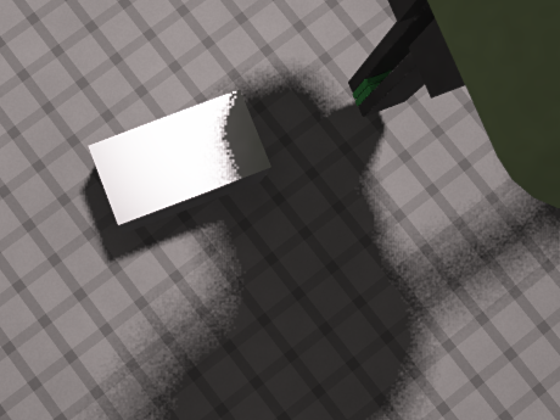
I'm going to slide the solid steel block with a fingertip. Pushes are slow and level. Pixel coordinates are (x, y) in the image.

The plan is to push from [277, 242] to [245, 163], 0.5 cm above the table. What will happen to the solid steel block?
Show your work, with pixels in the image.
In the image, it goes mostly up.
The center of mass is at [179, 164]. Projected to the push's height, it's at [178, 169].
The push's line passes right of the center of mass.
Pushing up, right of the center of mass, turns it counterclockwise.
Answer: It slides, and turns counterclockwise by about 20° (seen from above).
